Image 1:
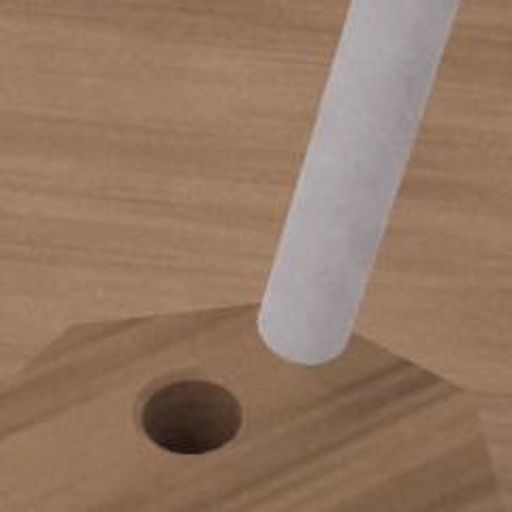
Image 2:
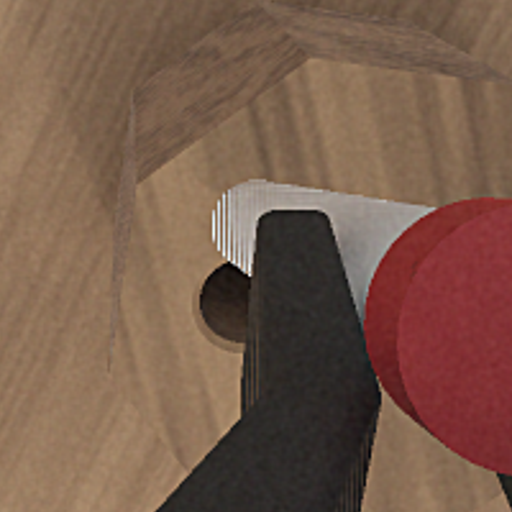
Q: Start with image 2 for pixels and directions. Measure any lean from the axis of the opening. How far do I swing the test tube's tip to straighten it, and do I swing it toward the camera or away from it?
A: 12°, toward the camera
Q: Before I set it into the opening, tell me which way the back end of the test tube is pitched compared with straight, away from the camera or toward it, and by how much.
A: Toward the camera by 12°
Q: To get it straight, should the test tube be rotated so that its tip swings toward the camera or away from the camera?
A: Toward the camera
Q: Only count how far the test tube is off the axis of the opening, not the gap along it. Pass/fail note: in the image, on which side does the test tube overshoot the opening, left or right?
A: Right
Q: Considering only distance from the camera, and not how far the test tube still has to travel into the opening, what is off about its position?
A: It is too close to the camera
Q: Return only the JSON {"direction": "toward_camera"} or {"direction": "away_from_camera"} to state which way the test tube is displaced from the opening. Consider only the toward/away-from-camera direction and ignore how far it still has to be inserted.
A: {"direction": "toward_camera"}
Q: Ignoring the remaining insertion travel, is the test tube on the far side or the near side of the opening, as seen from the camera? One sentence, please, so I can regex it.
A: It is on the near side.
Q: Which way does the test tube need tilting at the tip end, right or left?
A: Right
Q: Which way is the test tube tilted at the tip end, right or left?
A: Left
